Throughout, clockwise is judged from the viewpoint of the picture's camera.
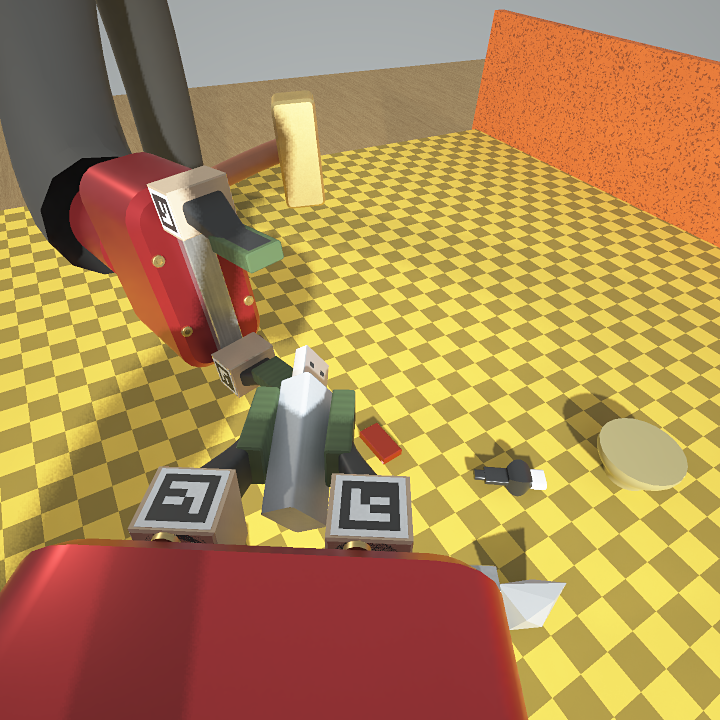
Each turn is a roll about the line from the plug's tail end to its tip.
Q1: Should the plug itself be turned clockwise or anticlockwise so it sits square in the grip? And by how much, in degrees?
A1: clockwise, 32 degrees
